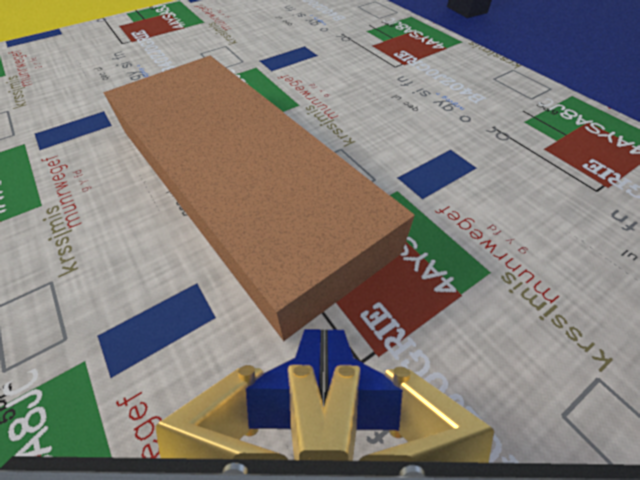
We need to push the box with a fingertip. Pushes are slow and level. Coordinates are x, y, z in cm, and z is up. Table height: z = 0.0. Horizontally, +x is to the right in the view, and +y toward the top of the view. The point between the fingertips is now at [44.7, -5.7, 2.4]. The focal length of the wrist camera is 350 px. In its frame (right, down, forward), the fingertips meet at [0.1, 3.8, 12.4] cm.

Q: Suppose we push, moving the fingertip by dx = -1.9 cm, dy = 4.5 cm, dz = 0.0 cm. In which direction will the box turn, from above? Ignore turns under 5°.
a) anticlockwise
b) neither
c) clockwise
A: b

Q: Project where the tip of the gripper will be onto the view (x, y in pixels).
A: [279, 242]

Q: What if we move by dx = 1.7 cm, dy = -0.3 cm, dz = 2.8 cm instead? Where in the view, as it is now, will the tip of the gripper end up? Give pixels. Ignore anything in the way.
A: [384, 320]

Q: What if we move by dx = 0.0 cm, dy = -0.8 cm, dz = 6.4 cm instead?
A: [325, 272]

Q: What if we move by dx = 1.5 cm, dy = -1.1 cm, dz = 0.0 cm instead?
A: [368, 377]

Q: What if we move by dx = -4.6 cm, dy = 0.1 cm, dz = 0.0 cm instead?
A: [196, 343]
